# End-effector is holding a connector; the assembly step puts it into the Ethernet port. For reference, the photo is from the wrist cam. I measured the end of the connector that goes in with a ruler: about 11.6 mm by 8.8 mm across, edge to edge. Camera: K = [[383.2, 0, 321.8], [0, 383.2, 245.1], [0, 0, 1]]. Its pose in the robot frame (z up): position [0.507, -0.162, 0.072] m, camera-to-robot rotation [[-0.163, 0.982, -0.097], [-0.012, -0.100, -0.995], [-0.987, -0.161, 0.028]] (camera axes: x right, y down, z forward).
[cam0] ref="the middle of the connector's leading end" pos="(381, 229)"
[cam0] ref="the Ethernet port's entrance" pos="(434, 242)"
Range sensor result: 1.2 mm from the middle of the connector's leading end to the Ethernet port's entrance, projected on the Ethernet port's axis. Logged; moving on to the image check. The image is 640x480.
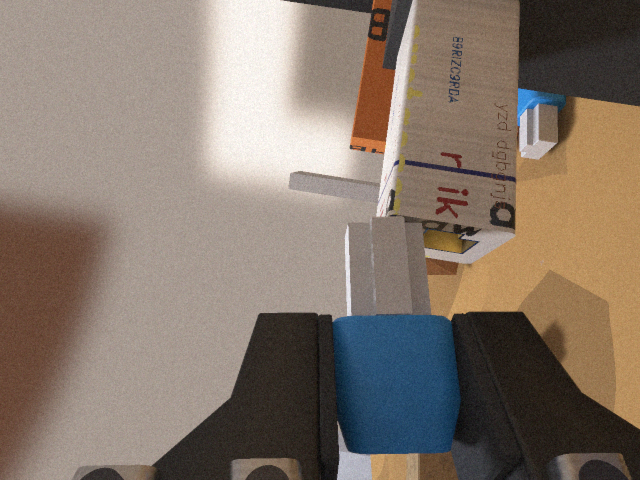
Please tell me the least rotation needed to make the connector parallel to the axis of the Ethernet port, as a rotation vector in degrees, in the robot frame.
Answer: [2, -10, -3]
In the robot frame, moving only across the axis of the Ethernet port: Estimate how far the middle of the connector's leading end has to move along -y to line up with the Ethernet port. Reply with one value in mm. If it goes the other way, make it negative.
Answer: 5.4
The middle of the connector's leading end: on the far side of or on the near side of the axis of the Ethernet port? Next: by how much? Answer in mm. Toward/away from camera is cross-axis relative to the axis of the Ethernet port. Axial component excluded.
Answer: Near side, 7.4 mm
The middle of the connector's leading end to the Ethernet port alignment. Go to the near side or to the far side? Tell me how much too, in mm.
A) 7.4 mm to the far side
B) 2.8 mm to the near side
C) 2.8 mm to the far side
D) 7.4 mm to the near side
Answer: A
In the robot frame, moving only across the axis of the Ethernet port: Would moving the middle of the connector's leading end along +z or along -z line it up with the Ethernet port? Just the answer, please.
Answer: -z
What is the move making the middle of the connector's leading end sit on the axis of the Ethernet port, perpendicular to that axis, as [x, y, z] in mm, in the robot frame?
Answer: [1.0, -5.4, -10.4]
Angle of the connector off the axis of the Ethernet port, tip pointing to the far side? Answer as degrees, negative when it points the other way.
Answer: 0.7
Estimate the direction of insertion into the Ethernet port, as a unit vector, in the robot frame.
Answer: [-0.98, -0.19, 0.00]
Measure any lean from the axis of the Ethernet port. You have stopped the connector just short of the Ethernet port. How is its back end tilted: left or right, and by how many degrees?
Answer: Right, 10.2°
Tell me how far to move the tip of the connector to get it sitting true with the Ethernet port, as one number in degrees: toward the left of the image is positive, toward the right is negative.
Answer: -10.2°
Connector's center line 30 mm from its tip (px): (394, 430)
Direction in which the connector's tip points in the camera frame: [-0.01, -0.94, 0.33]
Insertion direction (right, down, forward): [0.16, -0.94, 0.29]
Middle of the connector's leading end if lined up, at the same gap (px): (434, 248)
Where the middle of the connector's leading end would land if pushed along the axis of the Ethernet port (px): (382, 222)
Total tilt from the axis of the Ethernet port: 10.2 deg
